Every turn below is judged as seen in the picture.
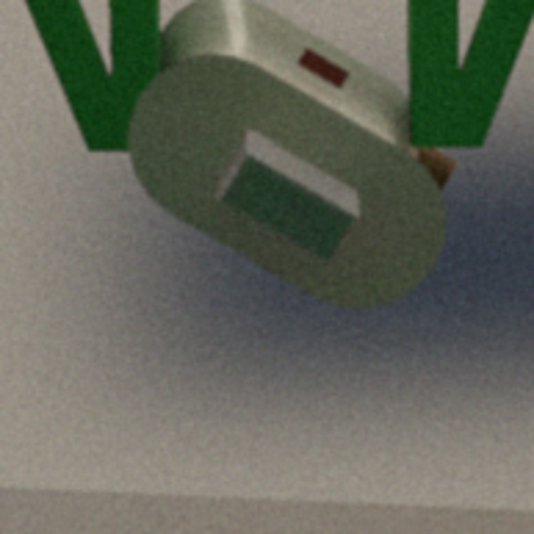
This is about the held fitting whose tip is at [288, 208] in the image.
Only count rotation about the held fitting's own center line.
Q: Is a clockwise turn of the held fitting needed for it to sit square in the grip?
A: No
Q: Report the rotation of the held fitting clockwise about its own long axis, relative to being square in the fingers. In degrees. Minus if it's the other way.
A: 31
